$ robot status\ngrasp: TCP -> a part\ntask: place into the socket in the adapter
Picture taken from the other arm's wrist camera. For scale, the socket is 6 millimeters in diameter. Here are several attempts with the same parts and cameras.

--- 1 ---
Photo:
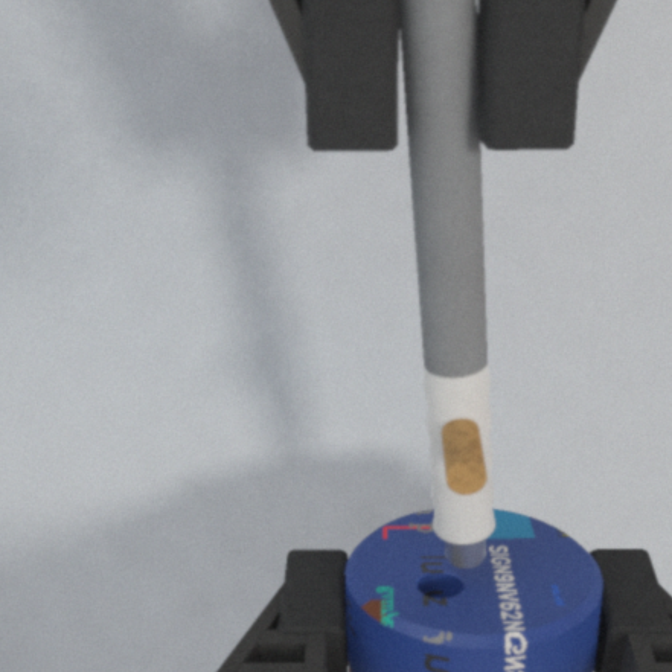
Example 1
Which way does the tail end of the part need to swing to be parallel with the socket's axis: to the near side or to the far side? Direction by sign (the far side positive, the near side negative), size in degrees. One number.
8

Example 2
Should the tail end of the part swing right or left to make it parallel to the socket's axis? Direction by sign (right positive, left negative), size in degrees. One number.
4

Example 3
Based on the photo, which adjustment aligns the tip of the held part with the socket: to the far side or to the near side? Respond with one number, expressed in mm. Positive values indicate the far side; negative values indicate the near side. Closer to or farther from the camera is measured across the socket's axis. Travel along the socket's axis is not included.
-2.2

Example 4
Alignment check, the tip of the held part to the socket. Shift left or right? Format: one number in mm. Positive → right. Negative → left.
-3.1
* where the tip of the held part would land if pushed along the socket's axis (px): [465, 576]
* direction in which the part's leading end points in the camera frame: [0.09, 0.84, 0.54]
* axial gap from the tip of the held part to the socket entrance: 2.9 mm

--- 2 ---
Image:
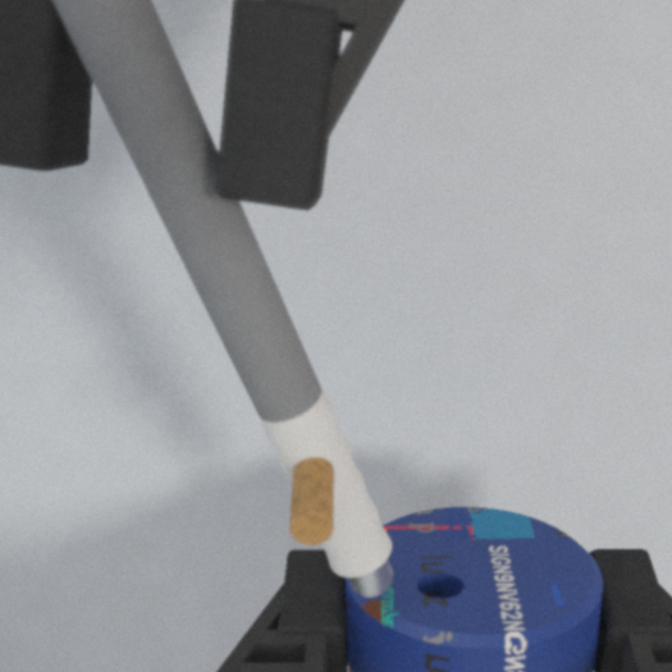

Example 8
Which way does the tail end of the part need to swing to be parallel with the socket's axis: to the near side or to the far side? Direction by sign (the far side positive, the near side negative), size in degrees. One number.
13

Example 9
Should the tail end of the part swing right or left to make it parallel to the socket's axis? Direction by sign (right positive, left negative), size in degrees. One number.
17

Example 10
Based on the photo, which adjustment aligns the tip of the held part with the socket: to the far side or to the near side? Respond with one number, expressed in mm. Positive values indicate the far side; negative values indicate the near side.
5.7

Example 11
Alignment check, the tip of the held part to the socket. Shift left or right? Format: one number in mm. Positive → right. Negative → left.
8.2
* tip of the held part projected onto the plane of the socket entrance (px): [374, 609]
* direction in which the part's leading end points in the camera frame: [0.31, 0.76, 0.57]
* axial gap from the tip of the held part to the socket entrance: 3.8 mm
